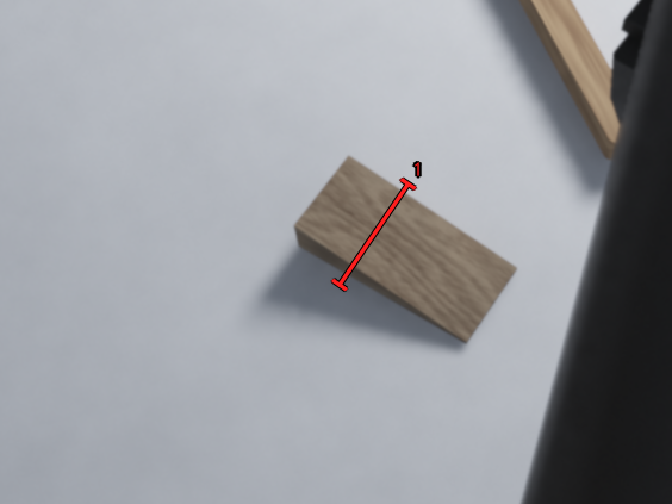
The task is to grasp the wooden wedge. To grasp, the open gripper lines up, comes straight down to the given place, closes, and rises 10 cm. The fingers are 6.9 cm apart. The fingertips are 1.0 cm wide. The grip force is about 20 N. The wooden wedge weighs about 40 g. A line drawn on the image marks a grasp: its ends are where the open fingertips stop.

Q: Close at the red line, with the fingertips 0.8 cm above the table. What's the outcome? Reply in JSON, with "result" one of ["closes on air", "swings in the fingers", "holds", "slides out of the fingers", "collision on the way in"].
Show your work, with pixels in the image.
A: Open fingertips: (339, 284) and (408, 183)
Way in: clear.
The fingers overlap it by 1.0 cm from their tips.
Width at the pads: 4.9 cm
Once gripped, the pads press on it head-on.
Weight: about 40 g
Center of mass: (385, 238), 0.6 cm horizontally from the middle of where it's gripped
The pads can hold that.
Answer: {"result": "holds"}
